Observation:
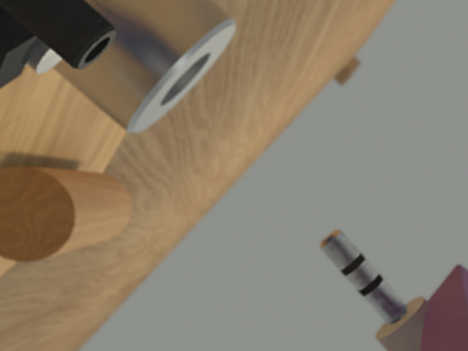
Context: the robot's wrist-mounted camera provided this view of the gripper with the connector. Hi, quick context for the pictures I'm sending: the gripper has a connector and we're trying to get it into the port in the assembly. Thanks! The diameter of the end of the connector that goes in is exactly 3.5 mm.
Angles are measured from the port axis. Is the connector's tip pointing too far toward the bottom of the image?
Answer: No
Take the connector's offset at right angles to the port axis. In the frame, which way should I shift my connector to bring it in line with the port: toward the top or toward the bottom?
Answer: bottom
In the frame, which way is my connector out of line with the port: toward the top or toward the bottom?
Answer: top
